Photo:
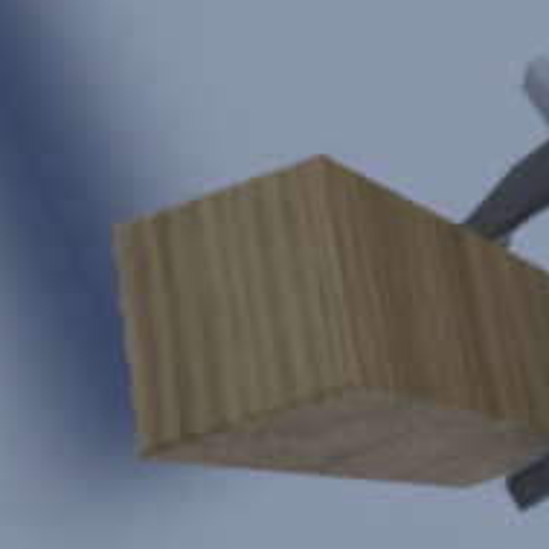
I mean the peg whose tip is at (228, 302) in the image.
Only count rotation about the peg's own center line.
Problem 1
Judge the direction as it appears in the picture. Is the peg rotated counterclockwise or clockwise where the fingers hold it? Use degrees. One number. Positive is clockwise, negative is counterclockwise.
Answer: +19

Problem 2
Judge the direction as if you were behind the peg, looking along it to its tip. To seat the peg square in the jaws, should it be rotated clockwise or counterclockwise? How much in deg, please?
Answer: 19° clockwise

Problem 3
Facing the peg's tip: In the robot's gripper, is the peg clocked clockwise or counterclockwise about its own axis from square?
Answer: clockwise
